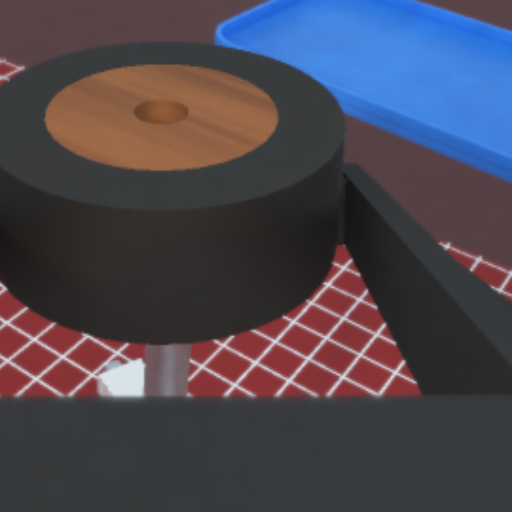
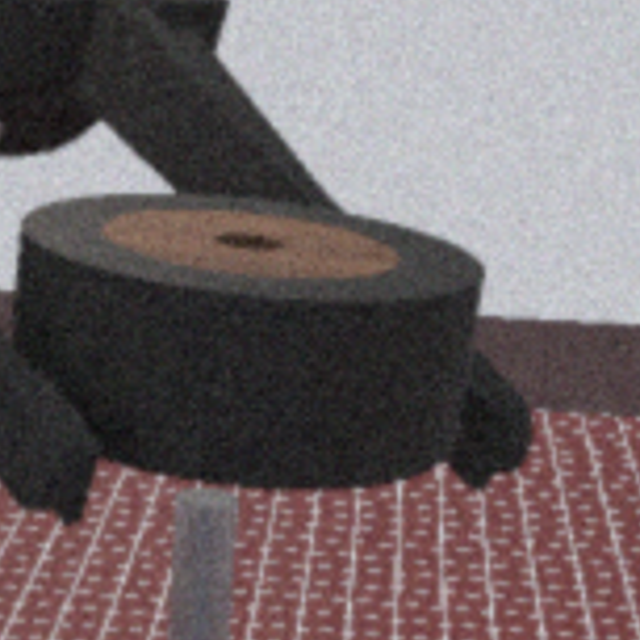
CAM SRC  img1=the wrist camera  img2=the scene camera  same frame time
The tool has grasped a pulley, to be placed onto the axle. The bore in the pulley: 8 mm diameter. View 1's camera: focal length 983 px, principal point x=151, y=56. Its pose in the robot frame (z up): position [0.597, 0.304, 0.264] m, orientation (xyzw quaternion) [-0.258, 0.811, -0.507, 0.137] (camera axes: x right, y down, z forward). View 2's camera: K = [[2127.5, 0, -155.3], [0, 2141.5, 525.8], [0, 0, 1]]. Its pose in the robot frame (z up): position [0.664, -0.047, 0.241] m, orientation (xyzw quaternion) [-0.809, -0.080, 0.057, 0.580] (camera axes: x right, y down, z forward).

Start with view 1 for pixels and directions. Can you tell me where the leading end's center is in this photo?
x=162, y=233
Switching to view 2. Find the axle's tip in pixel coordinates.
x=206, y=497
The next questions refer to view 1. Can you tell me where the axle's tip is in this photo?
x=172, y=283
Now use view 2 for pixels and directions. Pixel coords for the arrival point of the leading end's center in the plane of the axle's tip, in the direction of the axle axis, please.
x=221, y=495
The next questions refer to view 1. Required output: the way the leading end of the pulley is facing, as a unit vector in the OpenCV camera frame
[0.01, 0.92, 0.40]
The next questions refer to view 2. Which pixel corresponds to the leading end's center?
x=225, y=417
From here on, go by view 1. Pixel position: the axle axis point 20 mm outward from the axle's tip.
x=178, y=177
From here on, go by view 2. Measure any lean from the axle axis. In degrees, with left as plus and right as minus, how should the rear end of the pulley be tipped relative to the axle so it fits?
+4°
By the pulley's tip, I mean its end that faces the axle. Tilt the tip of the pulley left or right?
Right
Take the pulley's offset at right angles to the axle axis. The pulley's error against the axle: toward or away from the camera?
Away
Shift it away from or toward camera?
Toward
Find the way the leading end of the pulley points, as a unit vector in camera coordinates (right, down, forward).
[-0.07, 0.94, 0.35]
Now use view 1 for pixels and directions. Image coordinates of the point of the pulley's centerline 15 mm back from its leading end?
x=161, y=147
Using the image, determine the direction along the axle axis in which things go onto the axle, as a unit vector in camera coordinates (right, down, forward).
[-0.04, 0.89, 0.45]
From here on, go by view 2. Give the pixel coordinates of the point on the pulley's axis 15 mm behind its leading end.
x=242, y=293
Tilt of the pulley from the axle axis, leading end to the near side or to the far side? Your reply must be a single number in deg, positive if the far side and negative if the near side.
1
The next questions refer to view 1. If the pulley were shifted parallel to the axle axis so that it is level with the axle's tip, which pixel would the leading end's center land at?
x=159, y=283
